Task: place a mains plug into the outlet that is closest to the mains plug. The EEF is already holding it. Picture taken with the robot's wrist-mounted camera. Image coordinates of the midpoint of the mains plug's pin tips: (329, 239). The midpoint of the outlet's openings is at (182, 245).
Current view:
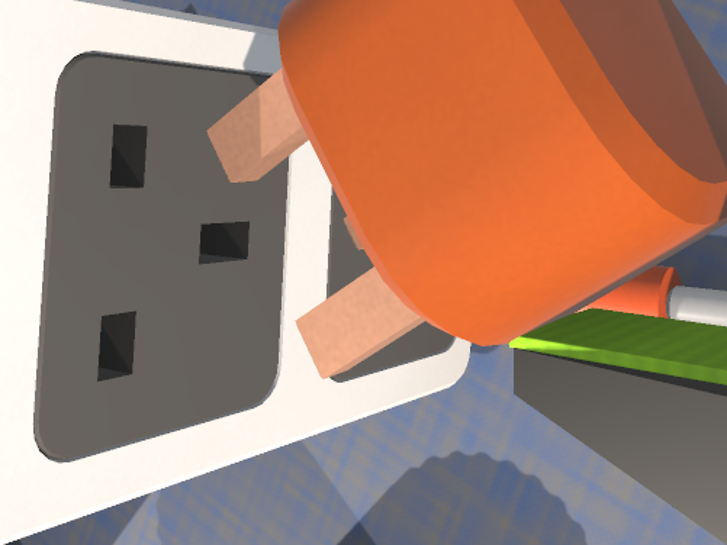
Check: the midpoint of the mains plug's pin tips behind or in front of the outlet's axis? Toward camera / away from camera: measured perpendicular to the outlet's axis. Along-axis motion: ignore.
In front
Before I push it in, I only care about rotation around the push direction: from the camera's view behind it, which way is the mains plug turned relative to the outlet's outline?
Counterclockwise
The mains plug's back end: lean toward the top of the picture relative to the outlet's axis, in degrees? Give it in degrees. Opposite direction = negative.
33
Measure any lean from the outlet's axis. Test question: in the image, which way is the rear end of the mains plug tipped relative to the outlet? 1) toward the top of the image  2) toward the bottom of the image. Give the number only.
1
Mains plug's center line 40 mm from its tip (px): (615, 34)
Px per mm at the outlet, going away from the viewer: 5.8
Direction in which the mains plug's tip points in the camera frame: [-0.73, 0.55, 0.40]
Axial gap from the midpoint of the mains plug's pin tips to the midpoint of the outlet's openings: 25 mm
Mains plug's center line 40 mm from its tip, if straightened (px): (680, 274)
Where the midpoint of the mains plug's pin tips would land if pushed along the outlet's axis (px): (164, 223)
